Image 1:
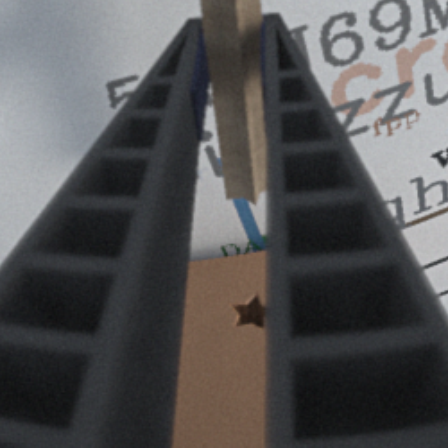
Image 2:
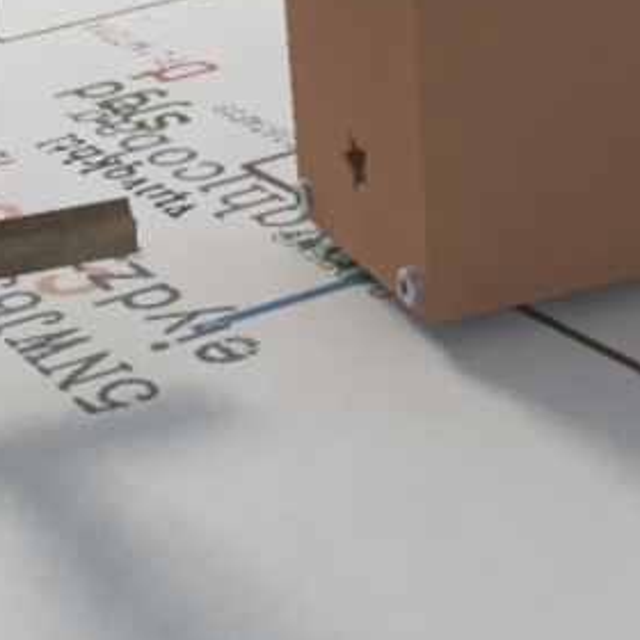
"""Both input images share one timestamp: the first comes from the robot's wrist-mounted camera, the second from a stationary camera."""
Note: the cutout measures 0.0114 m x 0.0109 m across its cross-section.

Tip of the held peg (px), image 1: (248, 189)
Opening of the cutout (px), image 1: (252, 312)
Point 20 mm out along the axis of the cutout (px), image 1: (246, 267)
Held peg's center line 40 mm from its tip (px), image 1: (231, 31)
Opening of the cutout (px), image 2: (355, 163)
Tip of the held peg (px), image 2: (132, 225)
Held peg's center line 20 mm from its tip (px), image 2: (25, 245)
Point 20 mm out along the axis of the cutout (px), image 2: (252, 185)
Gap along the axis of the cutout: 42.4 mm
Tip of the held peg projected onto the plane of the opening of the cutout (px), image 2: (351, 179)
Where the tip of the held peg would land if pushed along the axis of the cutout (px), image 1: (260, 299)

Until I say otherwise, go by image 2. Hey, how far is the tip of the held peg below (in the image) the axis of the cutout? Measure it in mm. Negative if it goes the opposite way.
2.6

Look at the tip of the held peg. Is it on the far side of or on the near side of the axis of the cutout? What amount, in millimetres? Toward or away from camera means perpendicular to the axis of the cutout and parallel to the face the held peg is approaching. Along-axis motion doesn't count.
Far side, 3.8 mm

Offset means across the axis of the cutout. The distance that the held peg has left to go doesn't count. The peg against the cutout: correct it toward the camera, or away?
toward the camera

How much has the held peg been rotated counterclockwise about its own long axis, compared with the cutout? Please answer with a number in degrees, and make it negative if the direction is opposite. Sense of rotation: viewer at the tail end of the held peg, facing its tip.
-10

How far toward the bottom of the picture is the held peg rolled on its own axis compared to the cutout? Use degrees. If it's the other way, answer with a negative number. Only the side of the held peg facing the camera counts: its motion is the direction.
10

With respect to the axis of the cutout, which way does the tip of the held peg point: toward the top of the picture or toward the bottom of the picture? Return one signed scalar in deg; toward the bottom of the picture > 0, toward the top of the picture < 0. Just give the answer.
1

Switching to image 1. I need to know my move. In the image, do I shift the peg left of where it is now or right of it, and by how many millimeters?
Left of it, 2.3 mm

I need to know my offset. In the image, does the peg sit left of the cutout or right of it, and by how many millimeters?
Right of it, 2.3 mm
